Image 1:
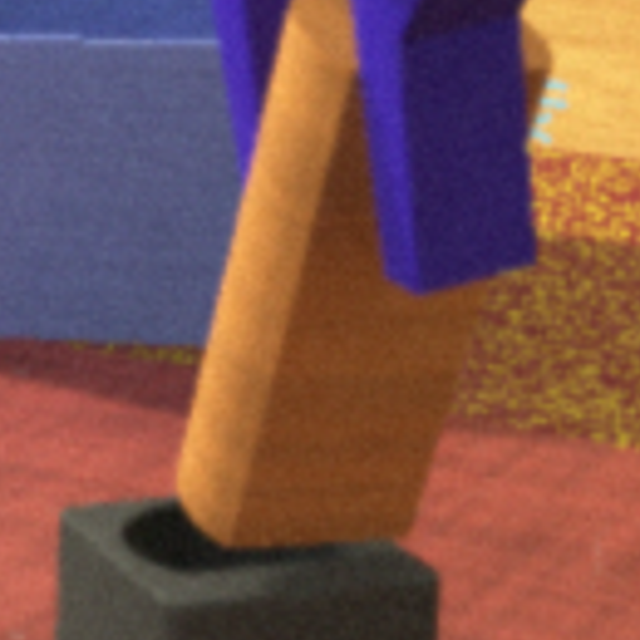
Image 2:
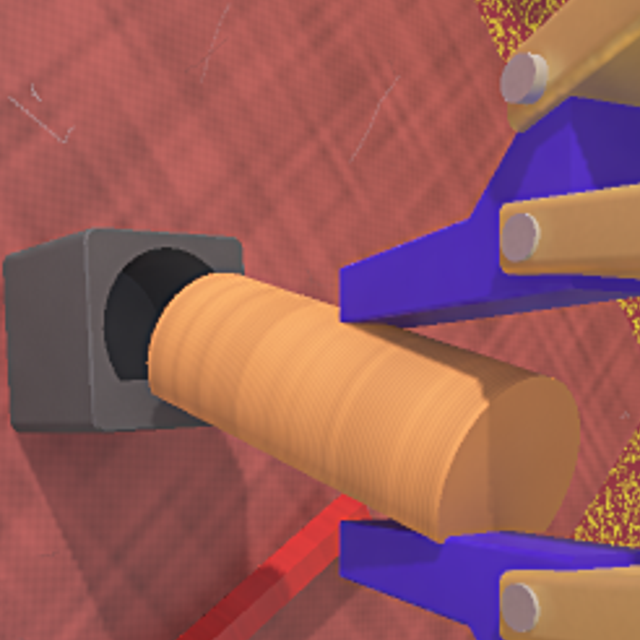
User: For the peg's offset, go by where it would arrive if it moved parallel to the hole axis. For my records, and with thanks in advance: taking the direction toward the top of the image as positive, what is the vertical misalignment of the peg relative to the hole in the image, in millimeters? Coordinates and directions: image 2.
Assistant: -4.0 mm

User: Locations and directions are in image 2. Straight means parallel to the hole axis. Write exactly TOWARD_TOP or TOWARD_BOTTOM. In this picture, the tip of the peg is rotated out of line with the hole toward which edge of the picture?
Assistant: TOWARD_TOP

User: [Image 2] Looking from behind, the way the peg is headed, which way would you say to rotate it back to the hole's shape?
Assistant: Counterclockwise.

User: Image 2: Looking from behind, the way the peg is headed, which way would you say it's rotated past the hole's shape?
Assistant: Clockwise.

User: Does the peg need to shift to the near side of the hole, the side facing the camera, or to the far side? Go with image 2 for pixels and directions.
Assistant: near

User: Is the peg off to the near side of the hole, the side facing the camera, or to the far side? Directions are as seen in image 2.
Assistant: far
